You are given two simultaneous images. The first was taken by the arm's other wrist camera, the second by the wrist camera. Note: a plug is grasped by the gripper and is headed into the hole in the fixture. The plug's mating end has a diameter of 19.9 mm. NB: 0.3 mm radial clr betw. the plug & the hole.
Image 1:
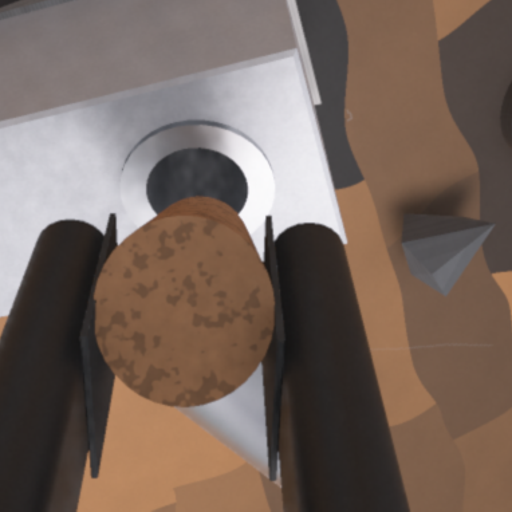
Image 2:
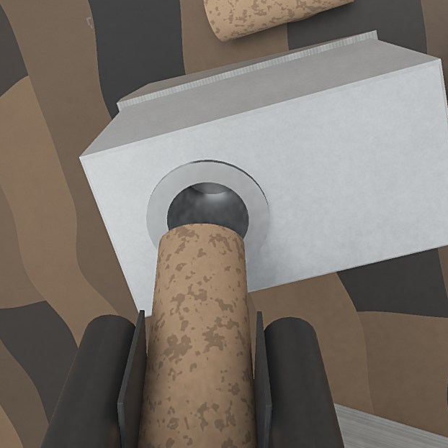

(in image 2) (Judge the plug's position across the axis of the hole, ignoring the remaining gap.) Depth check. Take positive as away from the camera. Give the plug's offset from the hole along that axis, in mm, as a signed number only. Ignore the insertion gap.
-0.8

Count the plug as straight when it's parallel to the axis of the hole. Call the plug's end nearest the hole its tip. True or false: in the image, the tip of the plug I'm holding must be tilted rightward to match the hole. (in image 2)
True

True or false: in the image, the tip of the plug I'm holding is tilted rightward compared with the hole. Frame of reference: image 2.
False

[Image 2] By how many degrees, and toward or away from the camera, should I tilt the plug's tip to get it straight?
33 degrees, away from the camera.
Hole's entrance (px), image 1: (197, 190)
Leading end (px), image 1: (199, 250)
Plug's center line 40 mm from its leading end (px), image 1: (186, 300)
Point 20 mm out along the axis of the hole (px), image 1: (193, 263)
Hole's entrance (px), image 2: (207, 220)
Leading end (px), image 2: (201, 246)
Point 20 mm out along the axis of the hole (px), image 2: (205, 259)
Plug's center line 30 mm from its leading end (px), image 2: (199, 388)
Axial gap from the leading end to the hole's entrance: 15.8 mm
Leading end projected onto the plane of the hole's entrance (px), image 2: (204, 217)
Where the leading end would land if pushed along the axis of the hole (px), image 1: (201, 194)

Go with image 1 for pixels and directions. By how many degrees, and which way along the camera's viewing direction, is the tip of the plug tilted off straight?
34° away from the camera

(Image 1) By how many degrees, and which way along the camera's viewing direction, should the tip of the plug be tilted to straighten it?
34° toward the camera

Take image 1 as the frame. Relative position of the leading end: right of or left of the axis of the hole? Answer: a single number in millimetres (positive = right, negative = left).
0.9

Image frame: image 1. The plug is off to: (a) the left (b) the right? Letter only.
b

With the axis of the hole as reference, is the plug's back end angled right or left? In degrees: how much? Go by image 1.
Left, 2°
